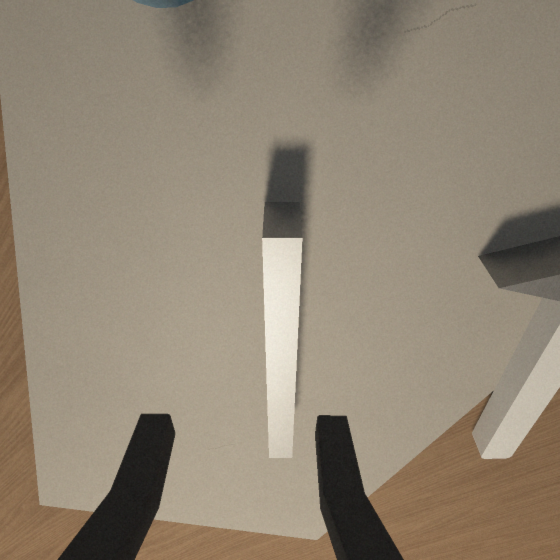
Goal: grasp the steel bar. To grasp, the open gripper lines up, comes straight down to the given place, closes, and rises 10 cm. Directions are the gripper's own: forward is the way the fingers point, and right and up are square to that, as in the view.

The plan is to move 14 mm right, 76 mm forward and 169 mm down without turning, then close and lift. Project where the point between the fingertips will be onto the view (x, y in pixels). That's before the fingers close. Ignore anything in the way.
[280, 452]

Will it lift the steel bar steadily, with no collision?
No

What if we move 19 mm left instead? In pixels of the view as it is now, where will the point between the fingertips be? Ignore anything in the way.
[188, 424]

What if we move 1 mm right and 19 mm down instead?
[250, 453]

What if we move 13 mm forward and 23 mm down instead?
[249, 425]

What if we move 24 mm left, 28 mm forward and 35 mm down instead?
[197, 407]

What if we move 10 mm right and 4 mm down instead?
[274, 431]

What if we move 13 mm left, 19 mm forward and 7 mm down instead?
[215, 387]

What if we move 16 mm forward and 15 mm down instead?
[249, 408]
